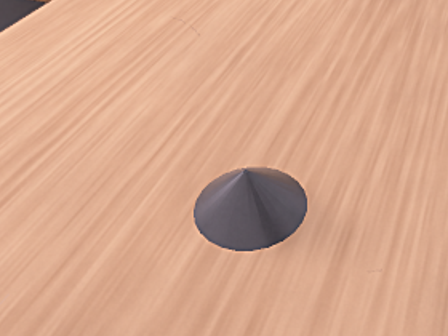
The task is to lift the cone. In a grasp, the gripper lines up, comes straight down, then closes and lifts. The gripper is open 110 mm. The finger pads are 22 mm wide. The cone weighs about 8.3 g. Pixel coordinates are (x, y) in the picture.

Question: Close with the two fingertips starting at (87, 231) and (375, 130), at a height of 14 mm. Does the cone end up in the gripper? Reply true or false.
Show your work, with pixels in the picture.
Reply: Way in: clear.
The fingers overlap it by 4 mm from their tips.
They meet a corner or a slope.
That's too steep for friction to hold.
Answer: false
